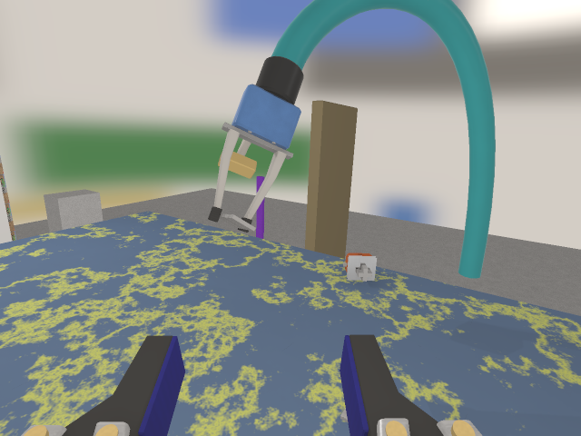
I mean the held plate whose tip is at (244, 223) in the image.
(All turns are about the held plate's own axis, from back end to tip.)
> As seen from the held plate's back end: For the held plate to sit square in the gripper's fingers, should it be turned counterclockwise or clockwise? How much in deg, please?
11° clockwise
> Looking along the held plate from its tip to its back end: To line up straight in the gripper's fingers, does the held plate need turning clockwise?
No
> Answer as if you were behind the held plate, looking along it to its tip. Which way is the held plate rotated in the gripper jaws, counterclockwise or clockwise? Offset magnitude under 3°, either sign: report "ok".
Counterclockwise
